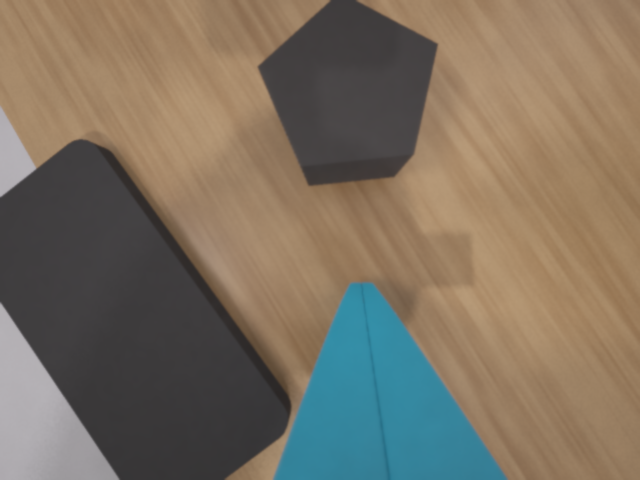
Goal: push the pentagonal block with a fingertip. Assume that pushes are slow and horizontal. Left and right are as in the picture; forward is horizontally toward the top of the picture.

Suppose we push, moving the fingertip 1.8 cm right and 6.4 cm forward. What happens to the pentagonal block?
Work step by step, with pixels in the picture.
The push goes from [360, 287] to [407, 116].
In the picture, it goes mostly up.
The center of mass is at [347, 106]. Projected to the push's height, it's at [346, 116].
The push's line passes right of the center of mass.
Pushing up, right of the center of mass, turns it counterclockwise.
Answer: It slides, and turns counterclockwise by about 35° (seen from above).

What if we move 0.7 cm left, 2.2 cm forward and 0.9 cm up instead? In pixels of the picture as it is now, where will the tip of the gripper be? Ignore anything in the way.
[343, 227]

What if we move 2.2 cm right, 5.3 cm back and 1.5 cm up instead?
[438, 466]
